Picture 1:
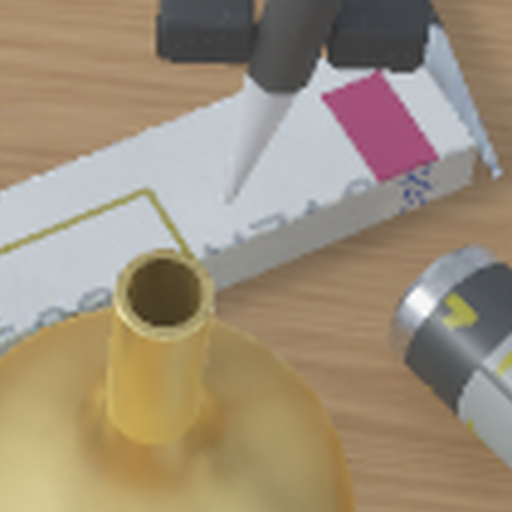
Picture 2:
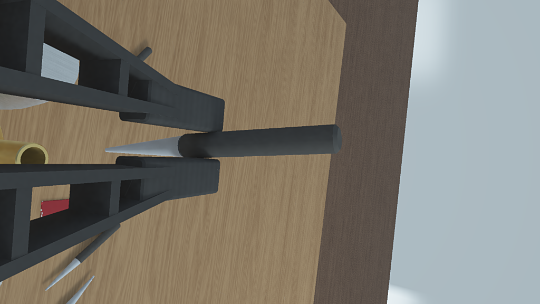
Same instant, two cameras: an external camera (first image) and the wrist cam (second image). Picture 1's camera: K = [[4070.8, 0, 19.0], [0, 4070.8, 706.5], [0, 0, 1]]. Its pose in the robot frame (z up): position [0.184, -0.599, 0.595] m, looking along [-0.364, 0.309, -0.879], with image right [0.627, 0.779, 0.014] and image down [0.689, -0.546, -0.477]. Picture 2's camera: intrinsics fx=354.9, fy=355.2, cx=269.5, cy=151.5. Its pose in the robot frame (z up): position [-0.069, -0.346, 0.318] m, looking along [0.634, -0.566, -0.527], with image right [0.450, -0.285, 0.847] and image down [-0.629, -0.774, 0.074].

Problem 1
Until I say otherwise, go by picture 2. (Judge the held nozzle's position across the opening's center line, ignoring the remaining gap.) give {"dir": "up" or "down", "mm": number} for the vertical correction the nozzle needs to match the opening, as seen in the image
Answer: {"dir": "down", "mm": 6}
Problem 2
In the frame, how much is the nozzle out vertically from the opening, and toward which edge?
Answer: 6 mm, toward the top edge
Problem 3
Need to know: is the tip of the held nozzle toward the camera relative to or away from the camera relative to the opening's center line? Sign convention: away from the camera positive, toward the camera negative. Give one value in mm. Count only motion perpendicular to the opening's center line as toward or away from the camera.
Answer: 3
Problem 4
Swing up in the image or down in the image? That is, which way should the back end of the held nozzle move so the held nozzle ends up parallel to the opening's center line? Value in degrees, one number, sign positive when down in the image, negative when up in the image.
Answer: 6
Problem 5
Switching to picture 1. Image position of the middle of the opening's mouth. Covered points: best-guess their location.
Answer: (164, 292)
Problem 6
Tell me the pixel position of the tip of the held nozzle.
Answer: (228, 198)
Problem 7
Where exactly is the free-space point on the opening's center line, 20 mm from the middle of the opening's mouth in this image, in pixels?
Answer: (172, 222)
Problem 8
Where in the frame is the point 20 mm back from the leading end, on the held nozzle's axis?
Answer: (258, 121)
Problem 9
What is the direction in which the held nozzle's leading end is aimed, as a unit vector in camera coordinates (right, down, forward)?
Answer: [-0.12, 0.32, 0.94]
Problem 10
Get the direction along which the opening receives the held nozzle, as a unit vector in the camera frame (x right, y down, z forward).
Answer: [-0.01, 0.33, 0.94]
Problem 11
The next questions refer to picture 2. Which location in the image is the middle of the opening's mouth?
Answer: (33, 159)
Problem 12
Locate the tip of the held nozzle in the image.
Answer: (106, 150)
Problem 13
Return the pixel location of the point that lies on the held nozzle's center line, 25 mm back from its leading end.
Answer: (164, 147)
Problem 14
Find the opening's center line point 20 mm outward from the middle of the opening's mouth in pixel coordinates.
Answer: (70, 164)
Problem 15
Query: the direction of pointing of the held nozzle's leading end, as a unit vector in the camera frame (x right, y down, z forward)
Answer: [-0.92, 0.03, 0.38]
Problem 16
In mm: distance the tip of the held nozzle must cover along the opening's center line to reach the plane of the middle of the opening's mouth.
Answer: 33 mm
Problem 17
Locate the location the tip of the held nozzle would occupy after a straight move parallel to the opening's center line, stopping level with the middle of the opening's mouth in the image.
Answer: (42, 143)
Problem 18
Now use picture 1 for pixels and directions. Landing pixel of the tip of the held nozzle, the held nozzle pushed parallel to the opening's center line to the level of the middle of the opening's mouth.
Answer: (212, 317)
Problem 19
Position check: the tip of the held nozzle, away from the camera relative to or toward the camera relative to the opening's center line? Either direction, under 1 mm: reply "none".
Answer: toward
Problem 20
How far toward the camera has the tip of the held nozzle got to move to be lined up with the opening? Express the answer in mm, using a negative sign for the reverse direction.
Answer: -3
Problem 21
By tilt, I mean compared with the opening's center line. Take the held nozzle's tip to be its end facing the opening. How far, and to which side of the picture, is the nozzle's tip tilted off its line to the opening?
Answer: 6° to the left
